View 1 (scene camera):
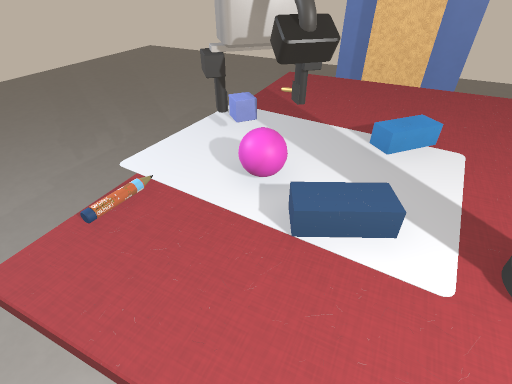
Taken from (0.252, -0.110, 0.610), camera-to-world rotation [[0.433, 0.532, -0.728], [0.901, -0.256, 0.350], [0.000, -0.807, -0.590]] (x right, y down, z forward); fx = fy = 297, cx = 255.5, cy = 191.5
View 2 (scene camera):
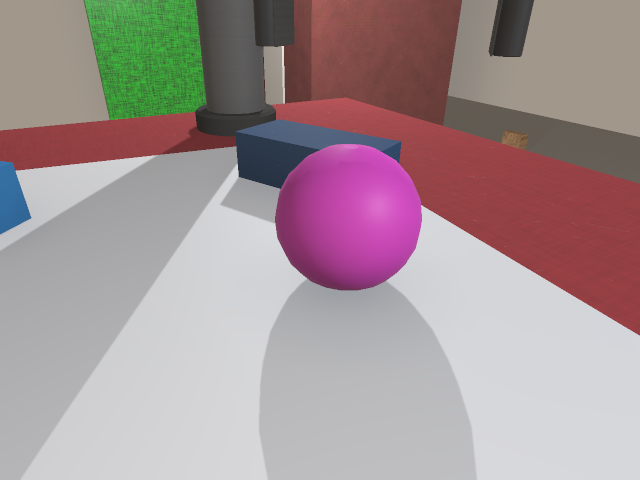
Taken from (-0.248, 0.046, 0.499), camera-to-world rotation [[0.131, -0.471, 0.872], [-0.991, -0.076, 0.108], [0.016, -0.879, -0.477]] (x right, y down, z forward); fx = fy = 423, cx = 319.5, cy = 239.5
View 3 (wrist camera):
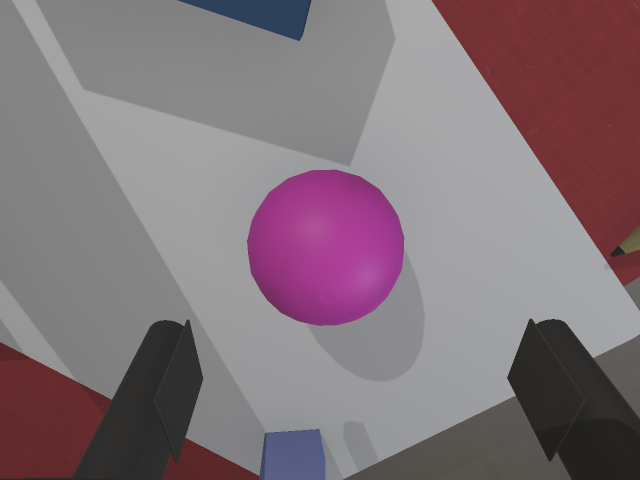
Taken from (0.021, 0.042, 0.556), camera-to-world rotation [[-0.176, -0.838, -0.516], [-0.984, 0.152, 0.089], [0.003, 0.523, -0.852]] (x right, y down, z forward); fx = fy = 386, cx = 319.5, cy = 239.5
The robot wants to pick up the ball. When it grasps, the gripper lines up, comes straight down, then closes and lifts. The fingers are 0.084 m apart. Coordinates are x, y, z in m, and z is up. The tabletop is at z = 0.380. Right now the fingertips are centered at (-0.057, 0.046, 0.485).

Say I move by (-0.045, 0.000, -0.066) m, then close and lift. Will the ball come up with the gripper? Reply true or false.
false

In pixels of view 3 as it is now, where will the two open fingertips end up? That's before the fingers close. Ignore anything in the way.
(268, 309) and (448, 309)

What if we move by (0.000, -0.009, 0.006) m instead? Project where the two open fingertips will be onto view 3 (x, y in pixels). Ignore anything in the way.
(225, 364) and (565, 363)
